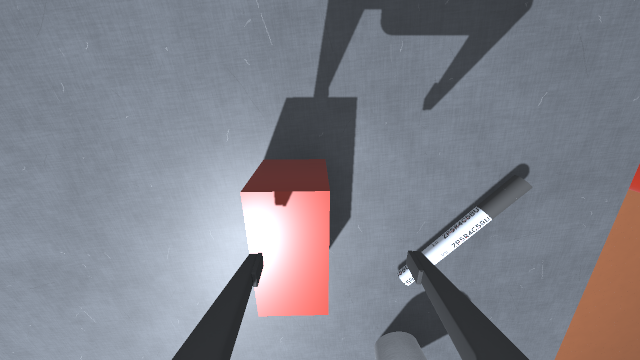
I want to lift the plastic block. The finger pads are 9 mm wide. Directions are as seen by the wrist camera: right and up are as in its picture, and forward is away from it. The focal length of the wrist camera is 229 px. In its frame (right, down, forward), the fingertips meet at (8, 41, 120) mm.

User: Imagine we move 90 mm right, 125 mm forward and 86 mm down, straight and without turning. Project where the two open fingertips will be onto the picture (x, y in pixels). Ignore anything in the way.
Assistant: (376, 299) and (445, 297)

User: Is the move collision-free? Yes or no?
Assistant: No
